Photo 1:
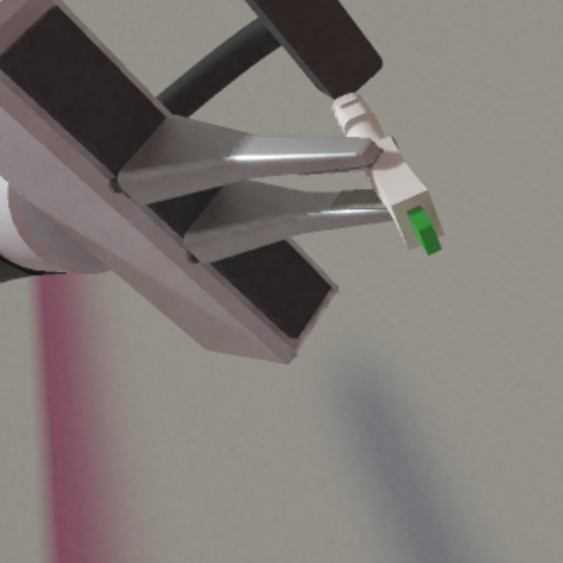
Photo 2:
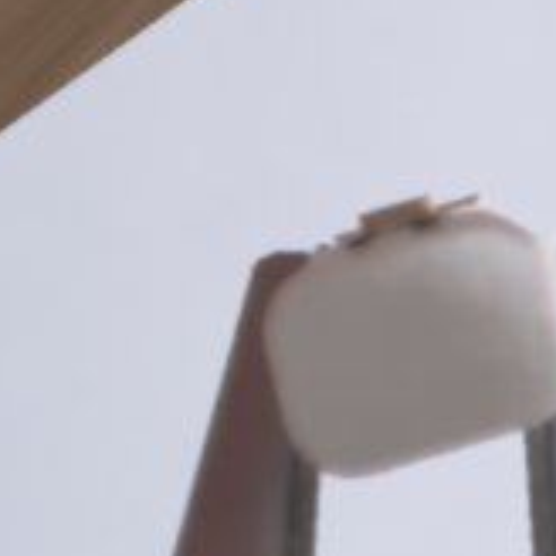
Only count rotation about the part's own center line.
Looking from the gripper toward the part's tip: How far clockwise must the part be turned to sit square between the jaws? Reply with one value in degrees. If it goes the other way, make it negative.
16
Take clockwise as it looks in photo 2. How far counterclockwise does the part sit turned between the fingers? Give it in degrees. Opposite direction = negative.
16
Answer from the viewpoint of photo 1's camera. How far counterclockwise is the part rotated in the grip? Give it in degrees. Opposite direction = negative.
-16
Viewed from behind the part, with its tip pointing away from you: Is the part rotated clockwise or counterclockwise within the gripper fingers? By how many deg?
Counterclockwise, 16°
